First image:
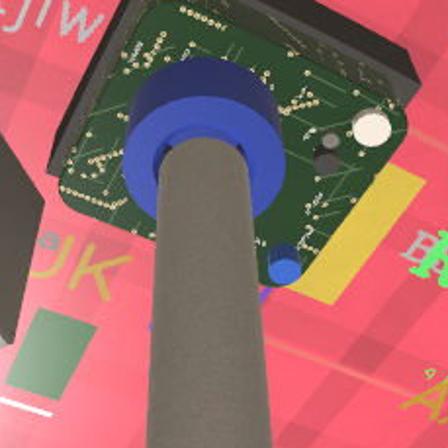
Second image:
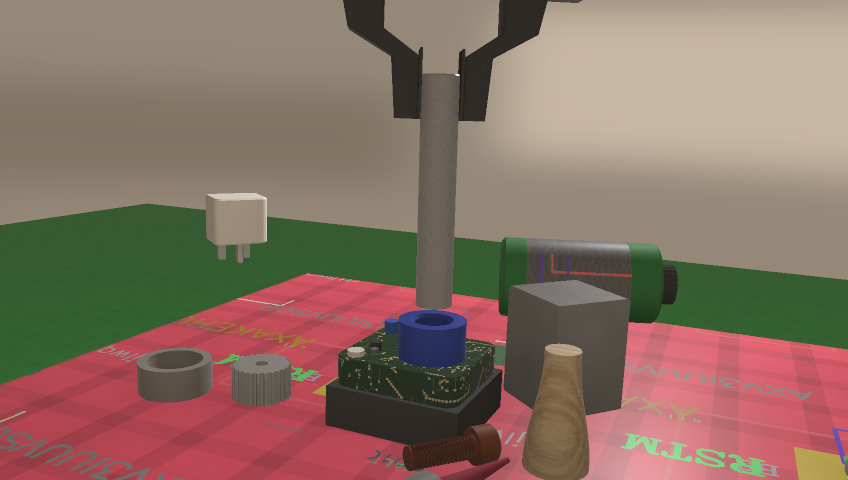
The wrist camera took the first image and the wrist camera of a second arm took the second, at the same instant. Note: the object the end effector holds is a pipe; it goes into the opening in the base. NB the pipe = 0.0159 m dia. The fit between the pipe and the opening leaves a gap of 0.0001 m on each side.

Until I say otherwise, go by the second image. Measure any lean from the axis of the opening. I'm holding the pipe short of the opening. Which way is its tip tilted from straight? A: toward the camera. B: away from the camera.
B
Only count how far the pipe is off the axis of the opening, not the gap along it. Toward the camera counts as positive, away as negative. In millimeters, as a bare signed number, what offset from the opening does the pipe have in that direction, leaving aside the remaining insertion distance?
2.9
